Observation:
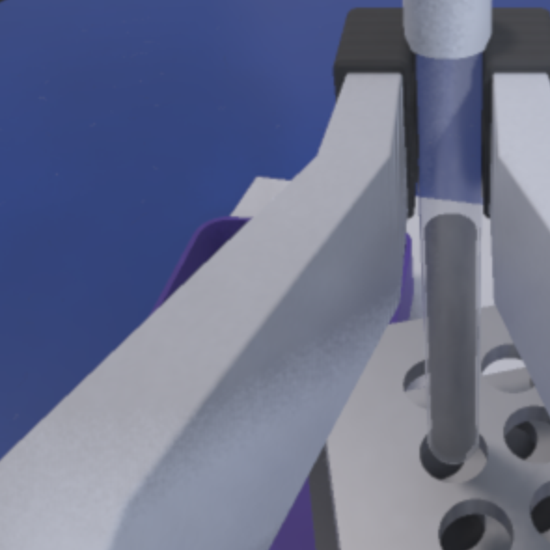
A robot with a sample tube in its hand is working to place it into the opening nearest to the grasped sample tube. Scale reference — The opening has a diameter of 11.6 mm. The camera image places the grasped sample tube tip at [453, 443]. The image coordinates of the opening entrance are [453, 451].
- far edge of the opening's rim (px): [453, 422]
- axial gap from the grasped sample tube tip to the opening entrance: 2 mm
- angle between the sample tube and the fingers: 90°
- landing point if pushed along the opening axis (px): [453, 450]
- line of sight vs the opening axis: 35°

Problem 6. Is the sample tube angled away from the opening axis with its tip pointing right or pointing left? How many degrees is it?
0°
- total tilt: 0°
